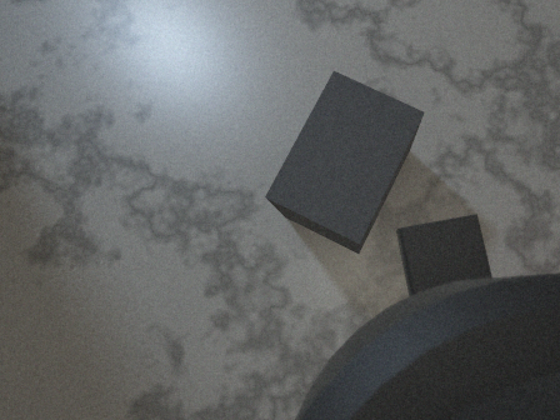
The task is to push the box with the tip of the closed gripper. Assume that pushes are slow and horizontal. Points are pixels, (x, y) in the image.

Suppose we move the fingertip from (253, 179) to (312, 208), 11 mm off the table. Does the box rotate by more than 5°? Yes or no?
Yes
